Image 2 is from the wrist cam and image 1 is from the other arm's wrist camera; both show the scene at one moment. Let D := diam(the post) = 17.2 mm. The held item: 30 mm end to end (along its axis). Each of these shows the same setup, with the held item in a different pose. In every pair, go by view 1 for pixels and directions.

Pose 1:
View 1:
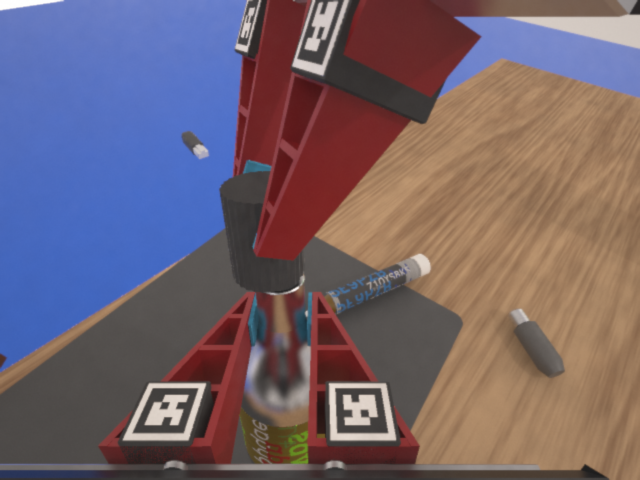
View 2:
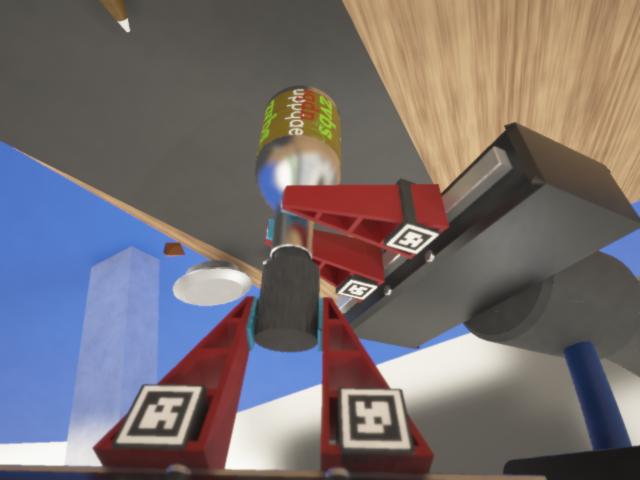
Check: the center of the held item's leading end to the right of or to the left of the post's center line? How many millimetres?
left, 3 mm
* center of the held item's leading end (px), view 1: [268, 269]
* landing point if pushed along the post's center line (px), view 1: [269, 280]

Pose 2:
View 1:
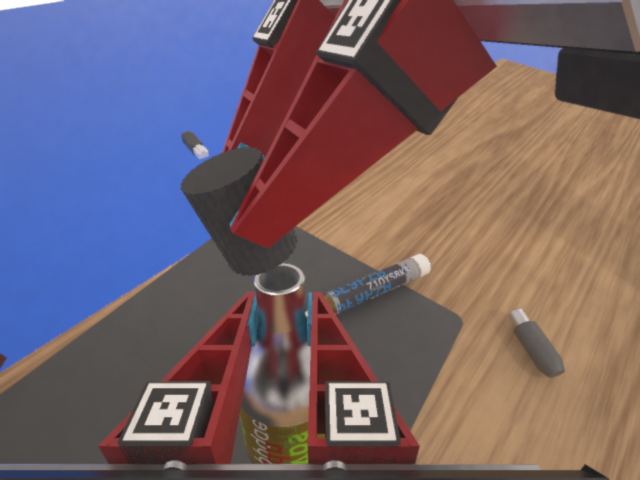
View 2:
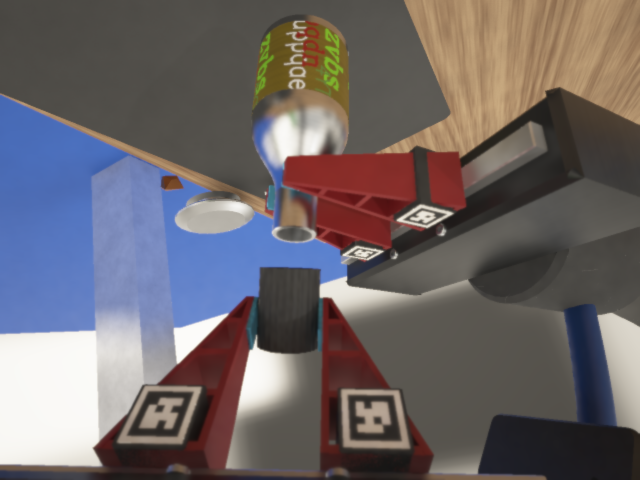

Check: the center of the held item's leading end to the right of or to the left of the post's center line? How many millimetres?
left, 4 mm
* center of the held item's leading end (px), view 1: [263, 249]
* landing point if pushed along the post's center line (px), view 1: [266, 278]

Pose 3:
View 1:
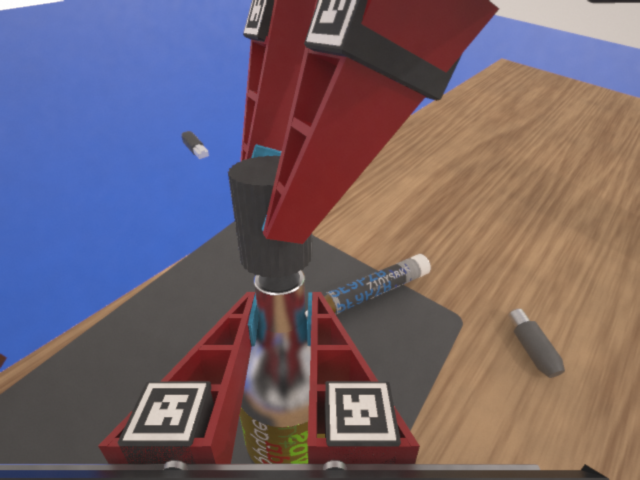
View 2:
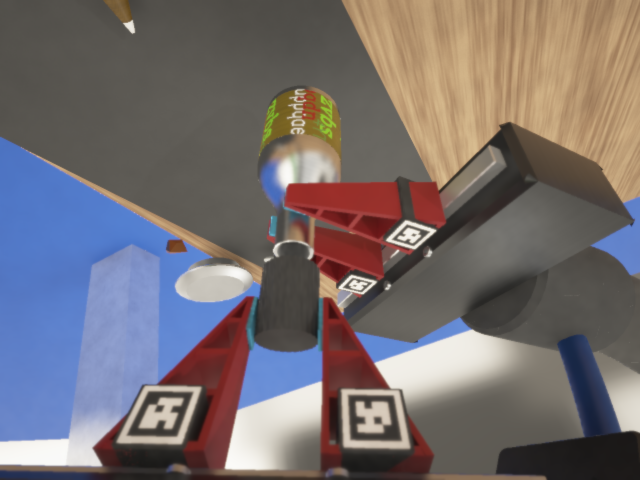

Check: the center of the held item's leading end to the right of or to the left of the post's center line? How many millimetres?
0 mm
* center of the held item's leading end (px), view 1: [276, 255]
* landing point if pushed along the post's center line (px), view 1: [278, 277]

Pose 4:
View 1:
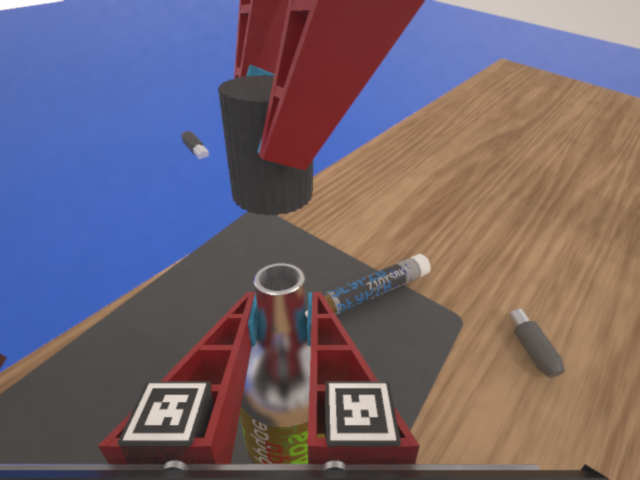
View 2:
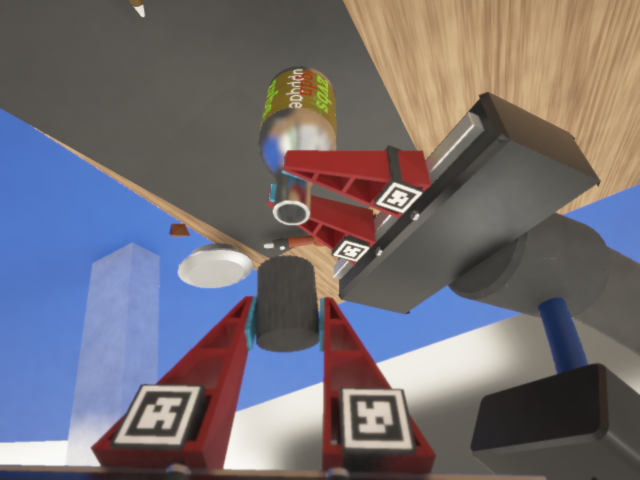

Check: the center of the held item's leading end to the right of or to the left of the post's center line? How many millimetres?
0 mm
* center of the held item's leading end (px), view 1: [272, 193]
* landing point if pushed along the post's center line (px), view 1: [279, 277]

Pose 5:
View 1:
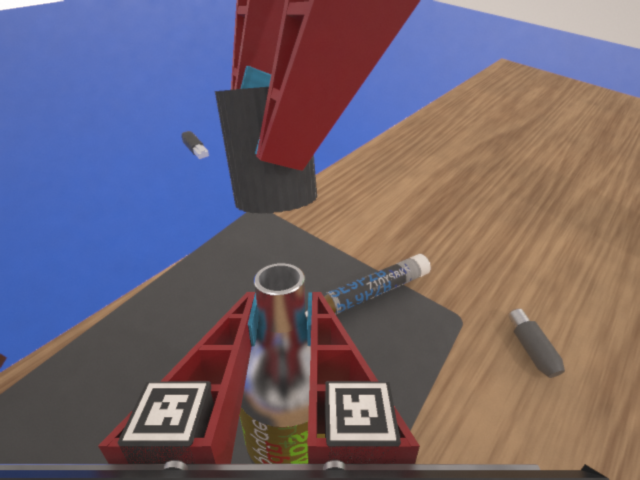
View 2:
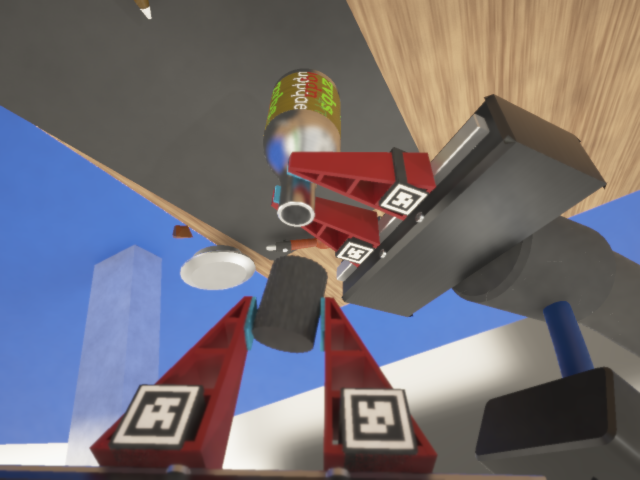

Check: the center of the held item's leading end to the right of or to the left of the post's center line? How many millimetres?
right, 1 mm
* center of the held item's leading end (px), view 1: [276, 199]
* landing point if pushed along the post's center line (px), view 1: [282, 284]

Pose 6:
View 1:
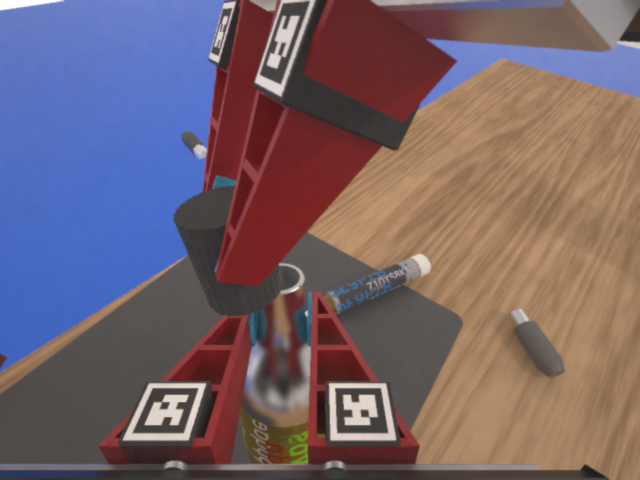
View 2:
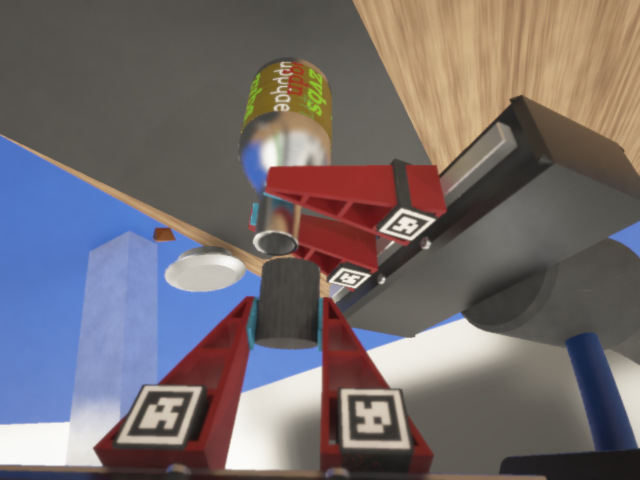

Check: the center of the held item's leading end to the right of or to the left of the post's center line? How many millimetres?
left, 11 mm
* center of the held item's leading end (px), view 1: [245, 288]
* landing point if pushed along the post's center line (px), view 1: [246, 296]
